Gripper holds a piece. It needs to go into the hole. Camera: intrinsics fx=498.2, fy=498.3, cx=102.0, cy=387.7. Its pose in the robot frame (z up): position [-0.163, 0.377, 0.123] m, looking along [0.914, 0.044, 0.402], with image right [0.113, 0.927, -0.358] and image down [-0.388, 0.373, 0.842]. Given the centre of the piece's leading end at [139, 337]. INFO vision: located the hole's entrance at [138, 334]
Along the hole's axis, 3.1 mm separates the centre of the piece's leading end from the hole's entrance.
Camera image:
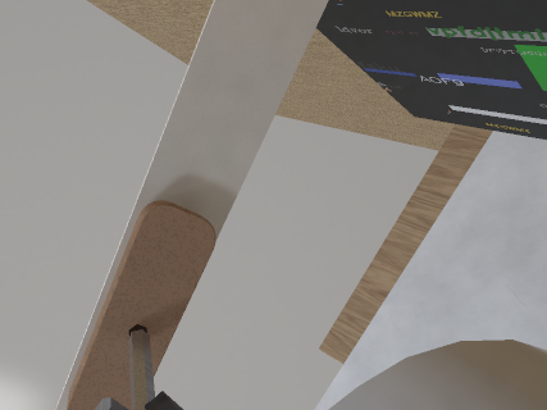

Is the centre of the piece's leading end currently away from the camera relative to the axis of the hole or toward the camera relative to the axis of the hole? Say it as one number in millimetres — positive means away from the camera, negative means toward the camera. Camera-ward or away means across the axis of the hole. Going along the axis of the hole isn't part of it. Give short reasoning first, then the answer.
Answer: Tip at [139, 337], hole at [138, 334]
Gap along the axis ≈ 3.1 mm
Pushed straight in, it lands at [138, 334]
Its miss has a component of 0.1 px away from the camera
Scale that way ≈ 2.44 px/mm
Offset = 0.1 / 2.44 = 0.0 mm
Answer: 0.0
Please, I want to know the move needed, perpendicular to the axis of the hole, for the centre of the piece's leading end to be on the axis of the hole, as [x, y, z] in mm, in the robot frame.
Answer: [0.0, -0.1, 0.0]
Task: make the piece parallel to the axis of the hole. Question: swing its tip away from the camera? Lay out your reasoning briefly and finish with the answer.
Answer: If it were straight, the piece would be seen about 20° from end-on
It's seen about 36° from end-on
Its tail end leans 36 - 20 = 16° away from the camera, so its tip points toward the camera
Answer: yes
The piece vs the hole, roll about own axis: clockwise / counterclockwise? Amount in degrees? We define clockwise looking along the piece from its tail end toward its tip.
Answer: clockwise, 22°
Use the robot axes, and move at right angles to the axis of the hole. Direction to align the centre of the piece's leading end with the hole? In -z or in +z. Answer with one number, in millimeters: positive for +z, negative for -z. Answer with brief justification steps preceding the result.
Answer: Move right ≈ 0.0 mm, along [0.10, 0.83, -0.55]
Move away from the camera ≈ 0.0 mm, along [0.07, 0.54, 0.84]
z: 0.0 × -0.55 + 0.0 × 0.84 = 0.0 mm
Answer: 0.0
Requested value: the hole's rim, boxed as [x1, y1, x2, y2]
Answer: [128, 324, 148, 343]
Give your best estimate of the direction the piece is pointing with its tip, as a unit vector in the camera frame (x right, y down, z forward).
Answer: [0.02, -0.67, 0.74]
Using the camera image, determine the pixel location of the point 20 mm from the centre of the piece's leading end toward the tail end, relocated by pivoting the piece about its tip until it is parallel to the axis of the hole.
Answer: [143, 356]
